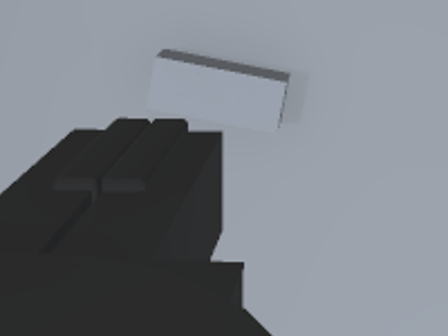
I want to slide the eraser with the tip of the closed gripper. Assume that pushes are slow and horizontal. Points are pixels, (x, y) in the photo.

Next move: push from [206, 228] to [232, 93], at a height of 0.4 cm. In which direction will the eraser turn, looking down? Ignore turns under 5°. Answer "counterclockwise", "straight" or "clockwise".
counterclockwise
